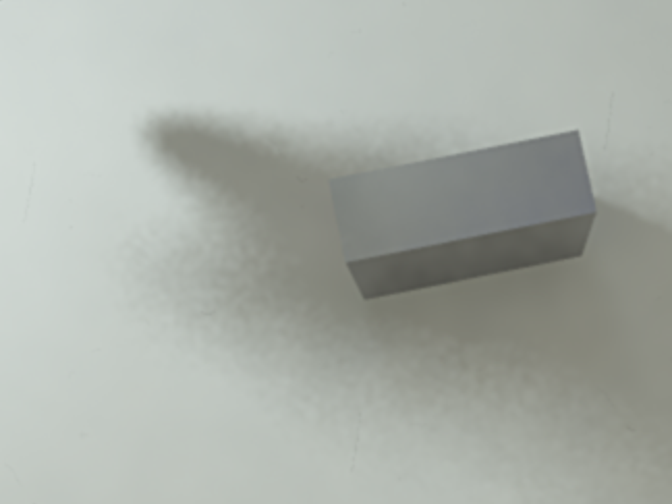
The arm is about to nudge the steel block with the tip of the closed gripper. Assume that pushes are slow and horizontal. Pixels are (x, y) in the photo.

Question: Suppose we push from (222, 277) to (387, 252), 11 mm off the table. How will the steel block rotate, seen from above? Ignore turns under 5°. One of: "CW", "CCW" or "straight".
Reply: straight
